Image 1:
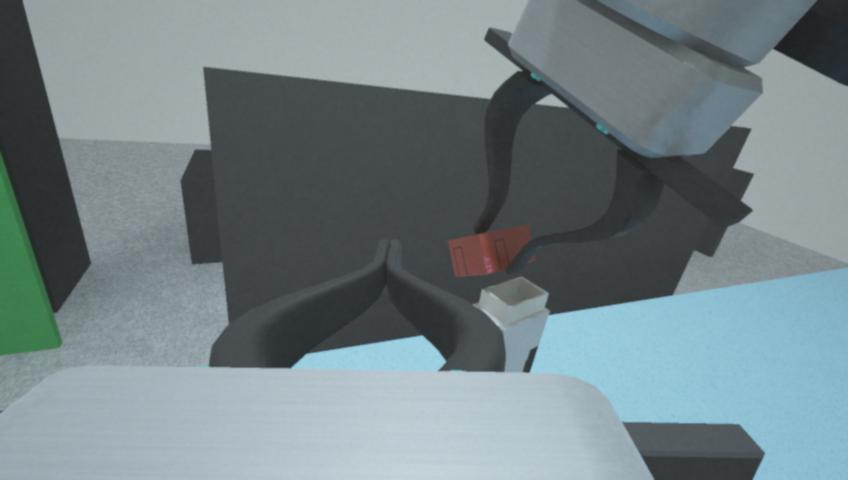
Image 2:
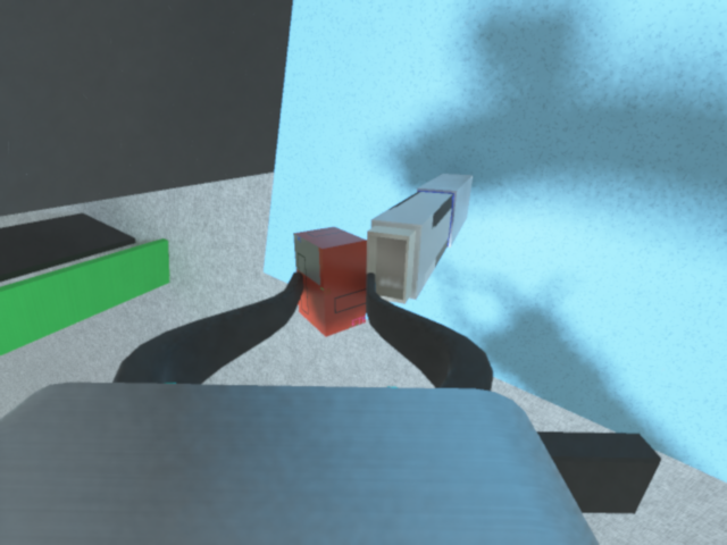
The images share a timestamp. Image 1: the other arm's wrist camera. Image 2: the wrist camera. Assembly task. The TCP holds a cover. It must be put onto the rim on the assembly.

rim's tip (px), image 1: [515, 291]
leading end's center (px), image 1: [495, 268]
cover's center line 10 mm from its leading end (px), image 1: [491, 250]
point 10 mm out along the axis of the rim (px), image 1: [520, 274]
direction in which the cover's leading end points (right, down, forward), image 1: [0.20, 0.98, -0.02]
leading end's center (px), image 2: [350, 273]
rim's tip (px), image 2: [386, 268]
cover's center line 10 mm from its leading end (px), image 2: [329, 278]
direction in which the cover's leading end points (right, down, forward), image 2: [0.81, -0.22, 0.54]
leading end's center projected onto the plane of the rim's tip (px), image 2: [356, 268]
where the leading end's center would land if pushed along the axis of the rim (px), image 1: [493, 279]
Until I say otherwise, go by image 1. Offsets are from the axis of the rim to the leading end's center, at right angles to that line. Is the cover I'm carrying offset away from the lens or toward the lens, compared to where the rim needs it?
It's offset away from the lens.
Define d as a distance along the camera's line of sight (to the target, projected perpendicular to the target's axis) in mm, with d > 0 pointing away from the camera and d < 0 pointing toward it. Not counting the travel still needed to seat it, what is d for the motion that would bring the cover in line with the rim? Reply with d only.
-6
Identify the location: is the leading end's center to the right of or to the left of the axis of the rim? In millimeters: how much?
left, 13 mm
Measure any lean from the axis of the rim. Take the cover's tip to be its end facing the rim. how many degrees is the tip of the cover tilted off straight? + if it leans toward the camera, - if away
+20°
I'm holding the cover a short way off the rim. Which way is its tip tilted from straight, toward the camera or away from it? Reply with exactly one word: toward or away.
toward
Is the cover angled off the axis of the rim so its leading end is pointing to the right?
yes
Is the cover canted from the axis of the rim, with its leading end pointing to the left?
no
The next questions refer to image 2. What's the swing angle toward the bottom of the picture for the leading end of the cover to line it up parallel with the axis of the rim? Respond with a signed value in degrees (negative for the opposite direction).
0
